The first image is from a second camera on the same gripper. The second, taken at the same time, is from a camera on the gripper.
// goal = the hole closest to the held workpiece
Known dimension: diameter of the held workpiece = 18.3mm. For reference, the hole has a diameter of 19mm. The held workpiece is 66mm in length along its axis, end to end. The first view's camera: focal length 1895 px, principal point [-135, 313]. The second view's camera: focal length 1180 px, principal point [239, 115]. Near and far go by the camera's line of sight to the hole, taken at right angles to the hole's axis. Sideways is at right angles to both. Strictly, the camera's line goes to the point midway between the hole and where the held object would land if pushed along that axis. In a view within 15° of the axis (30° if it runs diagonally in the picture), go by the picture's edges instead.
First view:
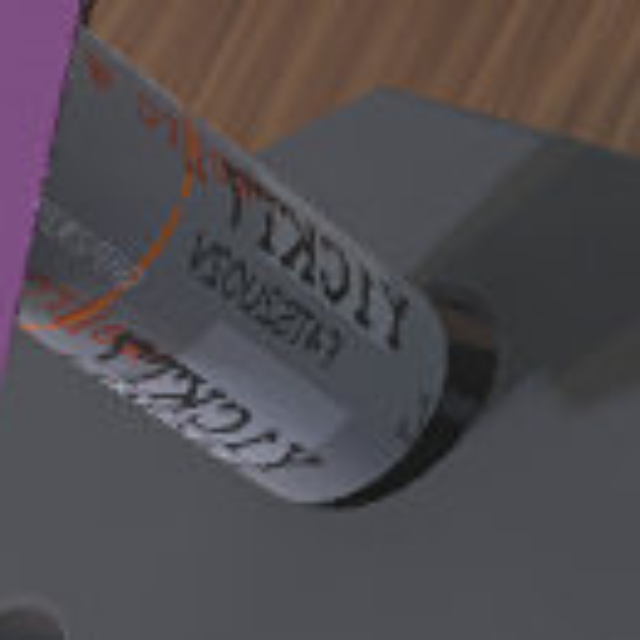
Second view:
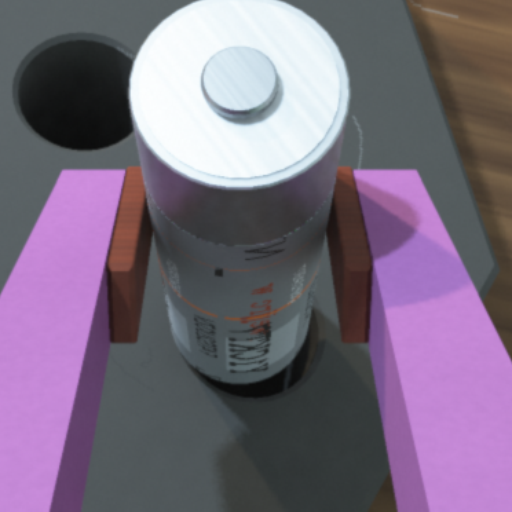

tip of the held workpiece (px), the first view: [341, 390]
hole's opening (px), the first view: [380, 394]
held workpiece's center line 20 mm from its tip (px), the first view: [170, 267]
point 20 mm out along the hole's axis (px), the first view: [211, 240]
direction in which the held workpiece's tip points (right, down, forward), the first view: [0.72, 0.45, 0.53]
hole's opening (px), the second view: [251, 326]
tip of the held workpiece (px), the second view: [239, 315]
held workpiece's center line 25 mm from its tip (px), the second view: [239, 250]
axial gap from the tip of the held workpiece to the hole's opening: 3.8 mm
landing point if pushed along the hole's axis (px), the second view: [234, 325]
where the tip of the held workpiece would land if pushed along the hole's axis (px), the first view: [372, 418]
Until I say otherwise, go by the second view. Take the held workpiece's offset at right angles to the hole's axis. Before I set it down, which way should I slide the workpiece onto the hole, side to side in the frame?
Right
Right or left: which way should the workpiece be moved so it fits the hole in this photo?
right
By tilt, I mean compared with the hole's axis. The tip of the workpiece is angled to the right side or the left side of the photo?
It is angled to the right side.
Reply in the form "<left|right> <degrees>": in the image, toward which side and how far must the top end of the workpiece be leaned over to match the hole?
right 7
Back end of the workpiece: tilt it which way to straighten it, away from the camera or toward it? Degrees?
Away from the camera, 7°
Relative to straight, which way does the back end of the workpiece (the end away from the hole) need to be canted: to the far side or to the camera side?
Far side
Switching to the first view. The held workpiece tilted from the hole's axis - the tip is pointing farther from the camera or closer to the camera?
farther
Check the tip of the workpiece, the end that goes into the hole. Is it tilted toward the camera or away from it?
Away from it
